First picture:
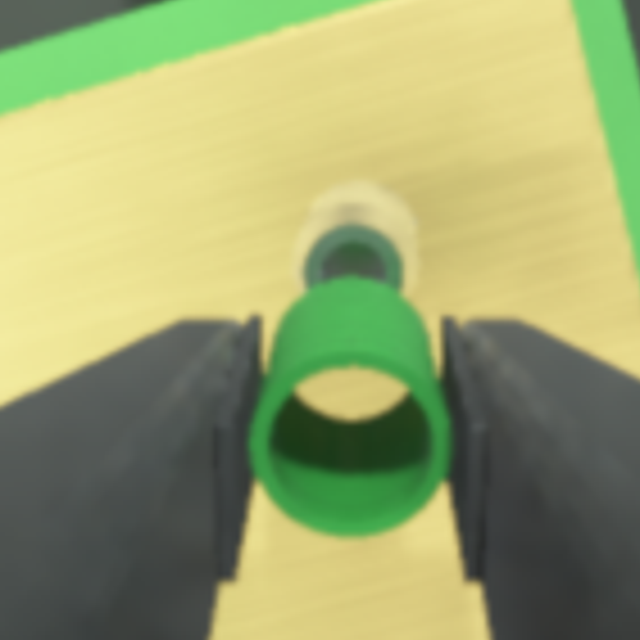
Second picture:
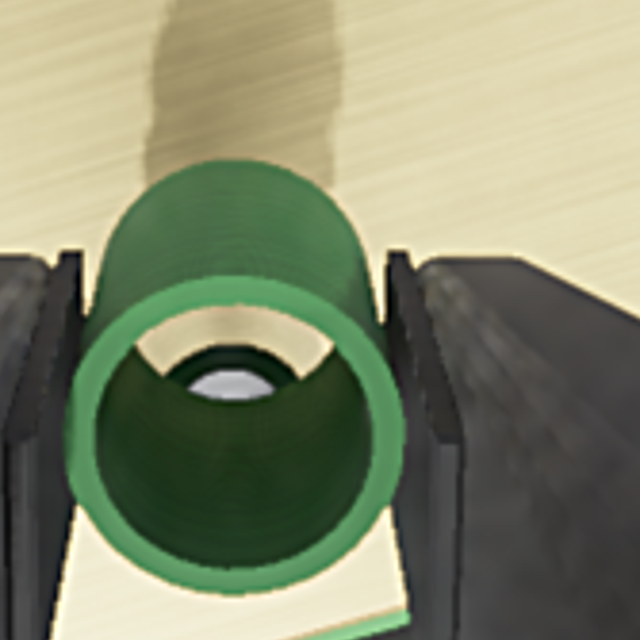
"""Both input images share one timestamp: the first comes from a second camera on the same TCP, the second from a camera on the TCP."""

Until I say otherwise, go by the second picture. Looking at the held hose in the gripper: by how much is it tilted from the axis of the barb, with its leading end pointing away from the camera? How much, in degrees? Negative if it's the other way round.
0

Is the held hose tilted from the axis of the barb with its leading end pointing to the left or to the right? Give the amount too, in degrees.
right, 2°

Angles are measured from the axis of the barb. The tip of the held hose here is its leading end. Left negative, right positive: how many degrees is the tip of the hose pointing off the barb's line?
2°

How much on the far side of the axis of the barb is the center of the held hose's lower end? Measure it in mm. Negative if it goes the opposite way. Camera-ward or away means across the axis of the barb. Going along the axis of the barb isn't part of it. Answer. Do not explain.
-8.4

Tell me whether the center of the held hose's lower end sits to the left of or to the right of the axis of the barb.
right
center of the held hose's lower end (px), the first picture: (351, 355)
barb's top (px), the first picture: (353, 273)
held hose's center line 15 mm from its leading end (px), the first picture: (351, 404)
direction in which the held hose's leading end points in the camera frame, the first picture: [0.00, -0.26, 0.96]
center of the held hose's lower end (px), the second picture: (234, 291)
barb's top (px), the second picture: (230, 422)
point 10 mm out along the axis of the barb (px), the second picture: (237, 482)
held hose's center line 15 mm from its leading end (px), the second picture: (234, 370)
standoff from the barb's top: 0.5 mm
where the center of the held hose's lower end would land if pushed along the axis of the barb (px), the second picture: (234, 289)
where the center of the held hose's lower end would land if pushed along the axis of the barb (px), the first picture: (351, 354)

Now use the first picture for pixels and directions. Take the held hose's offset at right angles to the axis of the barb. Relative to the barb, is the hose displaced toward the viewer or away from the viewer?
Away from the viewer

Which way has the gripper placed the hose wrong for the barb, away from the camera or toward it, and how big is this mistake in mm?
Away from the camera, 8.4 mm.
